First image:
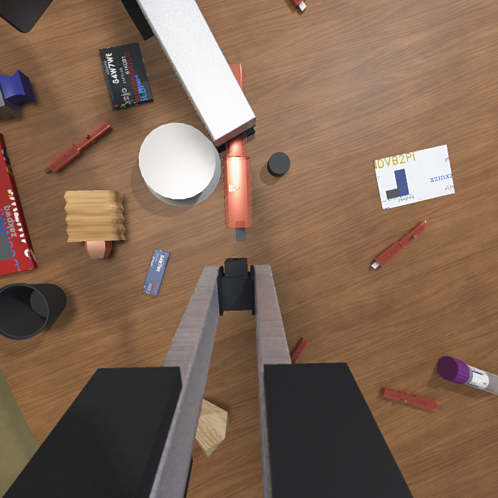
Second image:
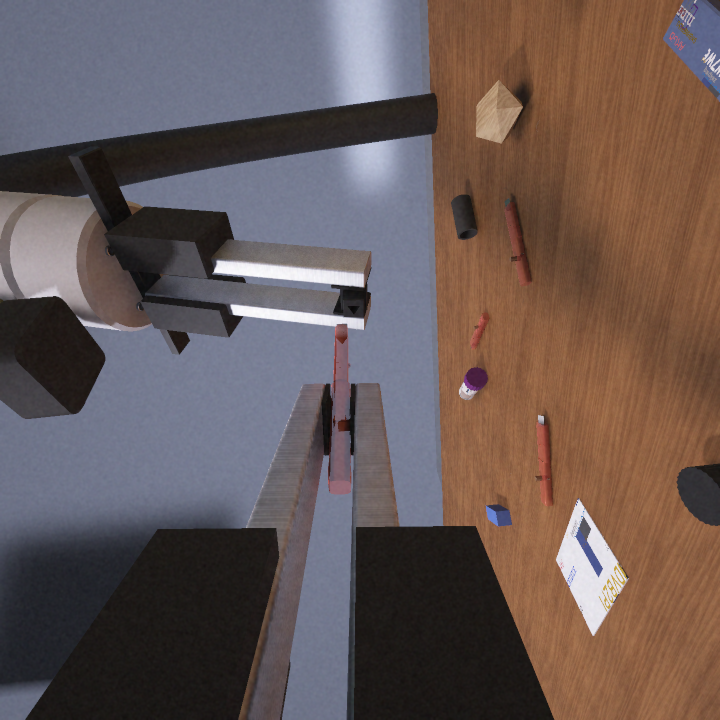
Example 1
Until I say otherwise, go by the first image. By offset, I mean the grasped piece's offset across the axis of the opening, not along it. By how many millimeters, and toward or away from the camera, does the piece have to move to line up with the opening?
5.4 mm away from the camera.

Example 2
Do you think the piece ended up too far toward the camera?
Yes

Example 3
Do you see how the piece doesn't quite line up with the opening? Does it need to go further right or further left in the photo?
It needs to go further left.

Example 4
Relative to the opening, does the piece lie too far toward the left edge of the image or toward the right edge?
It lies too far toward the right edge.

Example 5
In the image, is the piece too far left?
No
